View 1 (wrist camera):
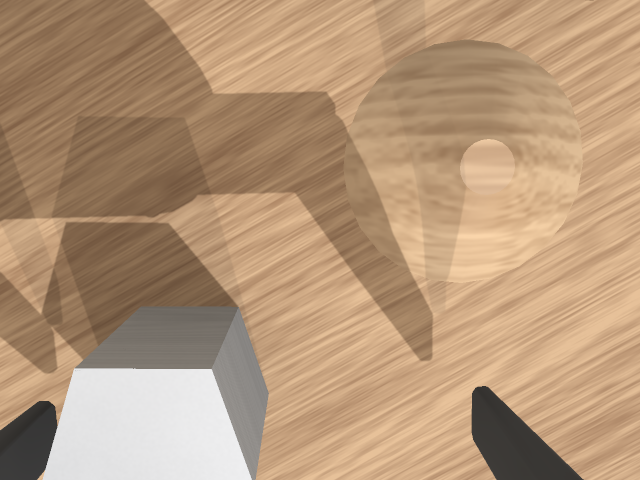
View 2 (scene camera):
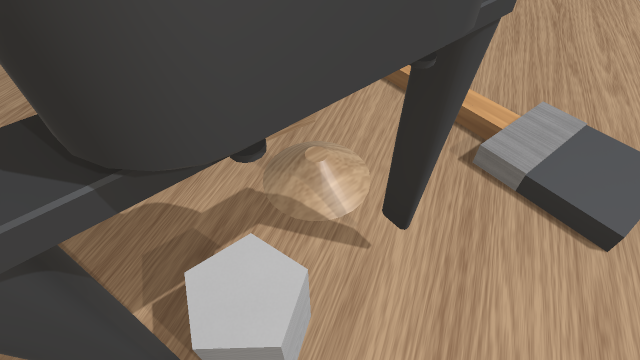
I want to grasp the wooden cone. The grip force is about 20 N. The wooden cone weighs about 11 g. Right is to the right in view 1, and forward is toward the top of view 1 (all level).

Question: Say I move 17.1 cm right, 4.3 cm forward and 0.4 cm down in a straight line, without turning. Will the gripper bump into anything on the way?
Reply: Yes
